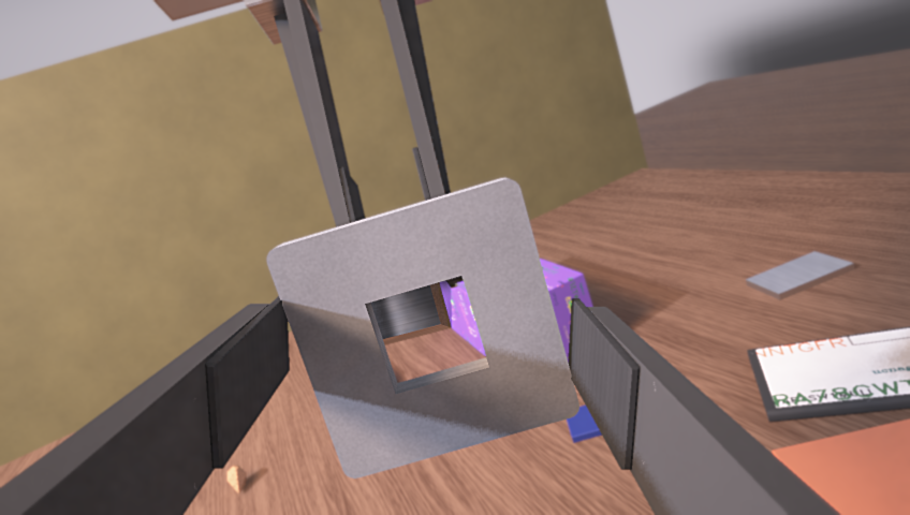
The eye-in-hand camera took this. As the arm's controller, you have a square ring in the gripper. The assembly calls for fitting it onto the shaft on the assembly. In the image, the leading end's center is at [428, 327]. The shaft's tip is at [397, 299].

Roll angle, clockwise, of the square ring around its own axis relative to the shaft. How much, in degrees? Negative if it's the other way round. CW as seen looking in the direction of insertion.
-2
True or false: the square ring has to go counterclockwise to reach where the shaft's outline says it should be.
False.
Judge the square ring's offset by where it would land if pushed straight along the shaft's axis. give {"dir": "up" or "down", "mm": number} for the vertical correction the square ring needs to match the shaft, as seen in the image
{"dir": "up", "mm": 4.7}
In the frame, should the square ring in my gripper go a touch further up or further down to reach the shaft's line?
up
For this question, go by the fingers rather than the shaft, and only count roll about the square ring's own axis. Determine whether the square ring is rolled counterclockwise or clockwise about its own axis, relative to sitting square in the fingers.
counterclockwise
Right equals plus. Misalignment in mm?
6.9 mm
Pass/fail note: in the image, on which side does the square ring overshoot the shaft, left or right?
Right
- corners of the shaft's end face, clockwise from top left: [353, 275], [422, 256], [440, 324], [373, 341]
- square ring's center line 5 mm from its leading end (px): [428, 334]
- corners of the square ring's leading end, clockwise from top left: [271, 246], [513, 174], [576, 402], [351, 466]
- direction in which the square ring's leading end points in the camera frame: [-0.02, -0.19, 0.98]
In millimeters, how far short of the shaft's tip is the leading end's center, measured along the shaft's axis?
Can't tell exactly from nearly end-on: probably 0 to 9 mm. A look from the side would settle it.
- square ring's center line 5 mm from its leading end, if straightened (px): [427, 333]
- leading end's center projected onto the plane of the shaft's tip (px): [429, 320]
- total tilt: 2°
